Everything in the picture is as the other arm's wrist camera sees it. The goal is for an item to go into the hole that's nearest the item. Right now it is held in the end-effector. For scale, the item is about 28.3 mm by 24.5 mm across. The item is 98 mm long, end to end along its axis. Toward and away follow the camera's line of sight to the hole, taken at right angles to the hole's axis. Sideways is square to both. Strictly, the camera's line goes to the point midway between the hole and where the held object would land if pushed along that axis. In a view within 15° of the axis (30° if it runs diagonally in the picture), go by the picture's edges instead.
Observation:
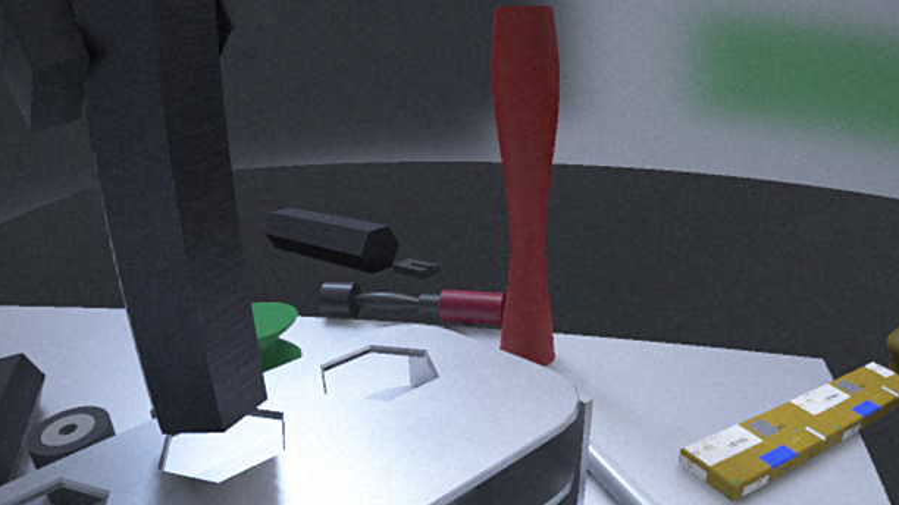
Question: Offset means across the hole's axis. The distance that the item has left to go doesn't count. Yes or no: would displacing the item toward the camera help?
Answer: Yes
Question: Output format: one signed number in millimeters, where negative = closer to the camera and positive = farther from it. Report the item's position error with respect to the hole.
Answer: 3.2
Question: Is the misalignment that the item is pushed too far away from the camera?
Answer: Yes
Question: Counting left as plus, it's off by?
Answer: 1.2 mm
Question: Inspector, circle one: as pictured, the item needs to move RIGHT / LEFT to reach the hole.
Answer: Right
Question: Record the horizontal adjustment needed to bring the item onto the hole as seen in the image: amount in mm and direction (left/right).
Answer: 1.2 mm right
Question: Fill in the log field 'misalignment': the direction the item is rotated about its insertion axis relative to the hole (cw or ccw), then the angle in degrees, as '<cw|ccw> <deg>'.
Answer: ccw 19
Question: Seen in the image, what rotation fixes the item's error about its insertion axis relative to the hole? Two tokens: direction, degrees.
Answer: clockwise 19
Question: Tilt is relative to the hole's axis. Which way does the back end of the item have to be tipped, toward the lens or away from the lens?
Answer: Away from the lens
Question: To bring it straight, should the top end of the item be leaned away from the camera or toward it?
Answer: Lean it 4 degrees away from the camera.
